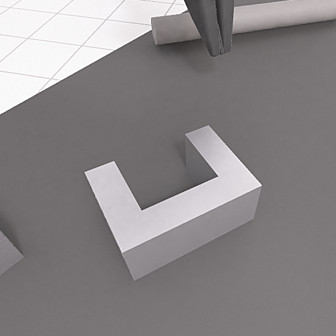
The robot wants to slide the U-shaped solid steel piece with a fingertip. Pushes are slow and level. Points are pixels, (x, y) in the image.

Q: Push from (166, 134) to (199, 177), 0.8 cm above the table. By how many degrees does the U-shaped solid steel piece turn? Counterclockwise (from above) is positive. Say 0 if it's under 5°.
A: -14
